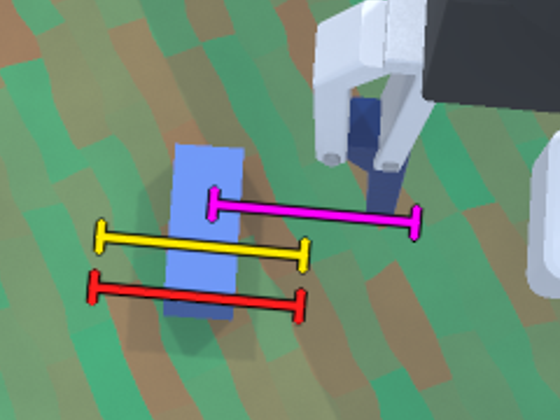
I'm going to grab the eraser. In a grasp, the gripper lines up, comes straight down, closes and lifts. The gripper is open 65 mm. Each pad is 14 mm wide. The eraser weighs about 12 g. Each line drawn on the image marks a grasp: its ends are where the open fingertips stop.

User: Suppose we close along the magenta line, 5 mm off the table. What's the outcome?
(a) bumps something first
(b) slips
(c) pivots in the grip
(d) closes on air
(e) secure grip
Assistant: a
